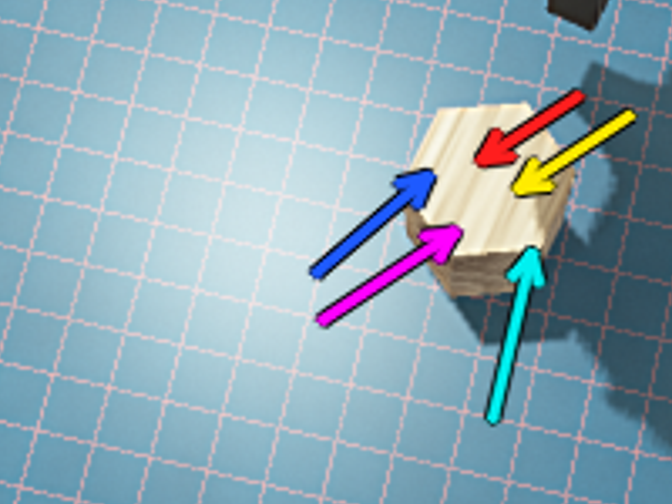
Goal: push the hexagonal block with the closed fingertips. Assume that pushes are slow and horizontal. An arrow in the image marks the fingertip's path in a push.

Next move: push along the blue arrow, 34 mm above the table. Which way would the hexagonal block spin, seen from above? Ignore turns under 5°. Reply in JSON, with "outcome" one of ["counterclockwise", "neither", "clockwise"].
{"outcome": "clockwise"}
